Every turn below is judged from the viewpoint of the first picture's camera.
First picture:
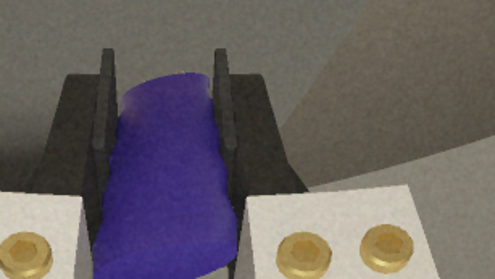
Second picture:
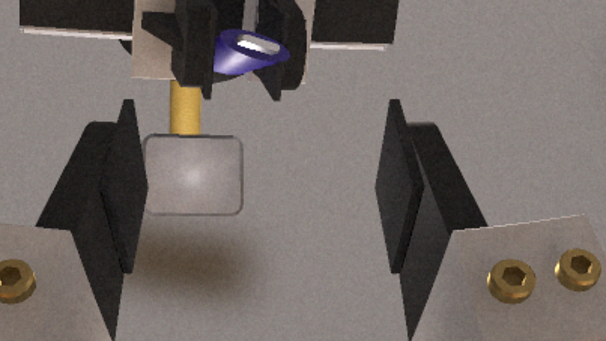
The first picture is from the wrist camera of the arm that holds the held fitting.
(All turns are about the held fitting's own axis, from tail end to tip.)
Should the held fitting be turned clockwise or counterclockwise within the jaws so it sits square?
clockwise
